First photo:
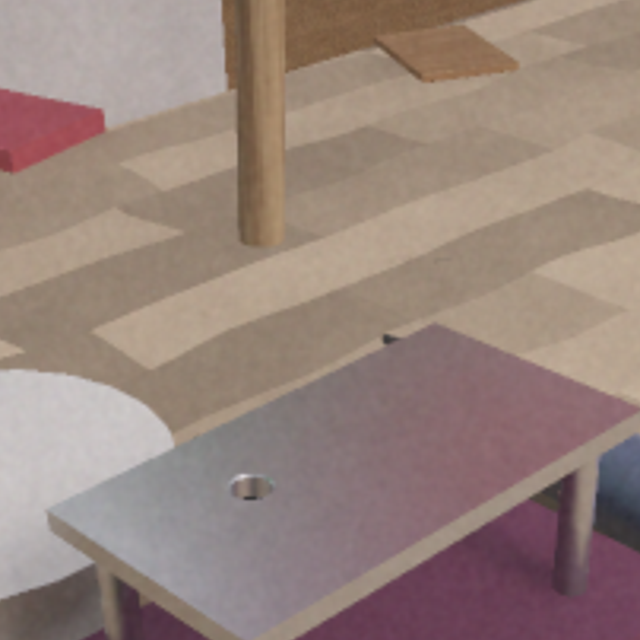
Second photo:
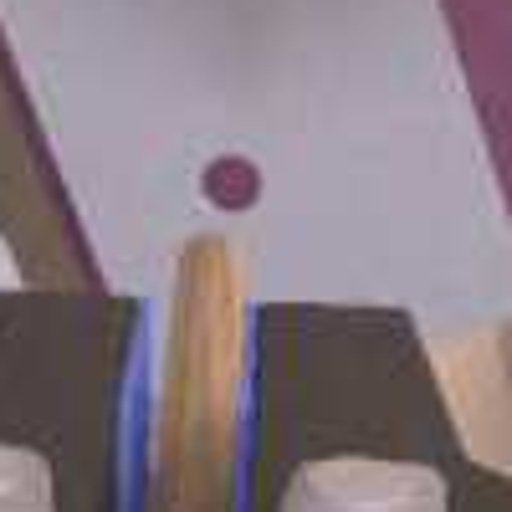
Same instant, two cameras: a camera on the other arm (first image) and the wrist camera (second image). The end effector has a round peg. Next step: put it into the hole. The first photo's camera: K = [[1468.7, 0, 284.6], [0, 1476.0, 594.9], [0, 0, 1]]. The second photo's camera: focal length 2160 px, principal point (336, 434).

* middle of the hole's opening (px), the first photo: (250, 486)
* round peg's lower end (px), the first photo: (261, 238)
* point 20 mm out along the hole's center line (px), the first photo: (241, 341)
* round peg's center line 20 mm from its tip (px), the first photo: (260, 58)
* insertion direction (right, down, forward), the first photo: [0.04, 0.80, 0.59]
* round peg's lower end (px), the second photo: (211, 263)
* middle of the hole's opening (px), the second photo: (231, 185)
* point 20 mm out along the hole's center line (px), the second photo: (223, 255)
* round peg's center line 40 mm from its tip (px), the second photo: (195, 451)
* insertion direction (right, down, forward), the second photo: [-0.01, -0.40, 0.92]
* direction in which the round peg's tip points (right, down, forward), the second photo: [-0.03, -0.36, 0.93]
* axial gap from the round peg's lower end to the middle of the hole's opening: 32.0 mm
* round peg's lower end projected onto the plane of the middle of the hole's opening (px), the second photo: (225, 150)
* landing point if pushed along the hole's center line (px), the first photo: (274, 478)

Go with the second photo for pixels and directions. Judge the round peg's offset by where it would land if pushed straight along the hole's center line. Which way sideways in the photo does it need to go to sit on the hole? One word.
right

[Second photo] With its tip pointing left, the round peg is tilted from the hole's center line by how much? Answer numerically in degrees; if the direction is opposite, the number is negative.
+1

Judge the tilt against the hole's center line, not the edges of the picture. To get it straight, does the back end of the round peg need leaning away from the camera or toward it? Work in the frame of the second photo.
Away from the camera

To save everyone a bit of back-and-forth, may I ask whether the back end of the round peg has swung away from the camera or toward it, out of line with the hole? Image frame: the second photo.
Toward

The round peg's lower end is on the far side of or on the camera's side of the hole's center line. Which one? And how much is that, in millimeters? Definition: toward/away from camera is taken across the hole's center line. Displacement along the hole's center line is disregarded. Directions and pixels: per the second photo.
camera's side, 3.3 mm
